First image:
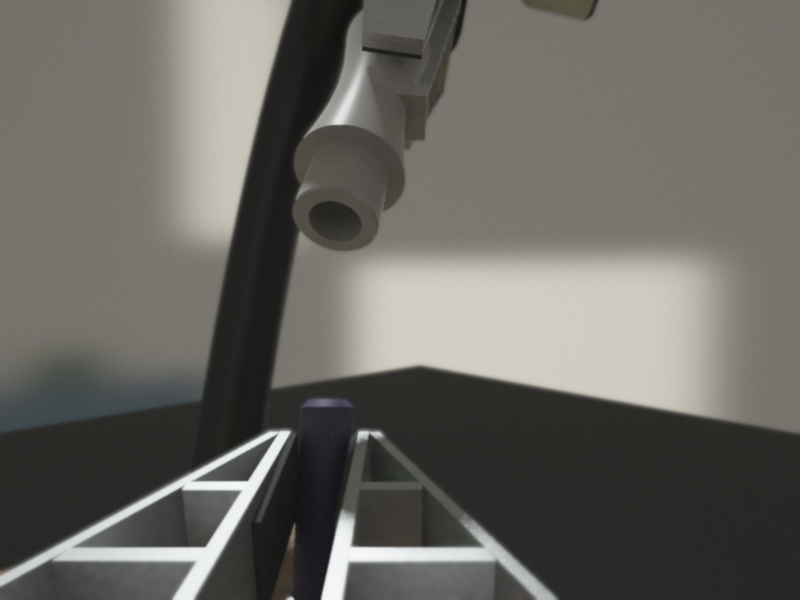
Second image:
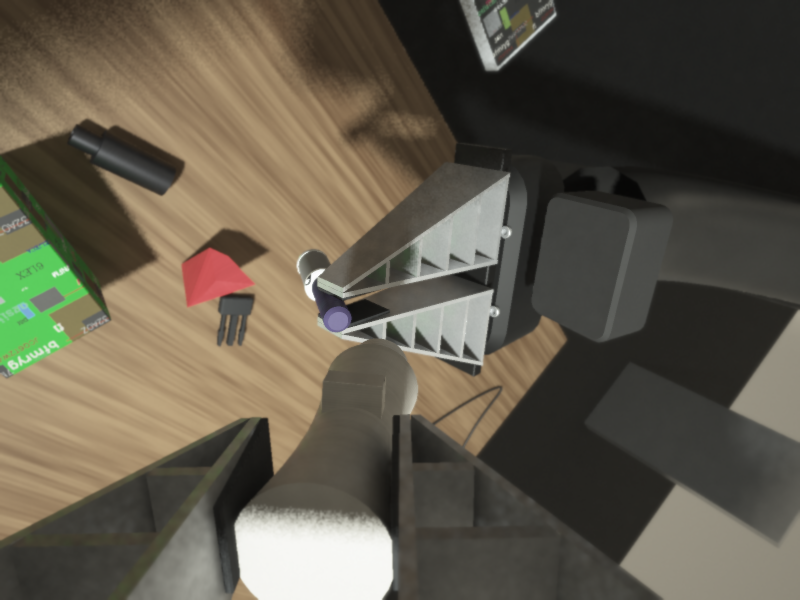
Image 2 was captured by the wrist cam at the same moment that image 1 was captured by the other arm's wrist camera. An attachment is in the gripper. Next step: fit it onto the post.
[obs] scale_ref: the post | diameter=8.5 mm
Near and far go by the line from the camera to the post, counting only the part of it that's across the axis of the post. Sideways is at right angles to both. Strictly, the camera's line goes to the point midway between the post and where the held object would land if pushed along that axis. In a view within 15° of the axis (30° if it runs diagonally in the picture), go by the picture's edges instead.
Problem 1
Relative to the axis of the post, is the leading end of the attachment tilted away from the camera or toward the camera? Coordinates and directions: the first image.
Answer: Toward
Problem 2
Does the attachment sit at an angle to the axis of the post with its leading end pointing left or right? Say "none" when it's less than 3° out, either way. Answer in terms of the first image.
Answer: Left
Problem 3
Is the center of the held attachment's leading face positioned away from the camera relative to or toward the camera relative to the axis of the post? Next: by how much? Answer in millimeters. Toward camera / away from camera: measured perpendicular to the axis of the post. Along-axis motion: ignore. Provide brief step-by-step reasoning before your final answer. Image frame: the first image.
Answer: The first image: leading end at (335,222), post at (327,400)
The second image: leading end at (378,366), post at (338,321)
Let g be the gap along the axis, d the offset away from the first image's camera, and s the offset to the right in the first image
s ≈ 0.1 mm
In the first image it looks 29.7 mm out along the axis: 1.0 g - 0.06 d = 29.7
In the second image it looks 4.7 mm across the axis (right is positive): -0.97 d + 0.24 s = 4.7
Solving: g = 29.4 mm, d = -4.8 mm
=> Toward, 4.8 mm
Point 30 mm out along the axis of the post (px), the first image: (334,230)
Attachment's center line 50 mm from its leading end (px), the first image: (380,74)
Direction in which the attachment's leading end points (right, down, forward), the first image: [-0.13, 0.78, -0.61]
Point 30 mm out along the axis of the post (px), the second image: (360,372)
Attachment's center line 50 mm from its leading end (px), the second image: (334,491)
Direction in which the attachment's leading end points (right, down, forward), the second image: [0.09, -0.25, 0.96]
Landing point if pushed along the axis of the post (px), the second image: (353,317)
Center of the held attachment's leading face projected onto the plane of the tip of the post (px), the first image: (328,398)
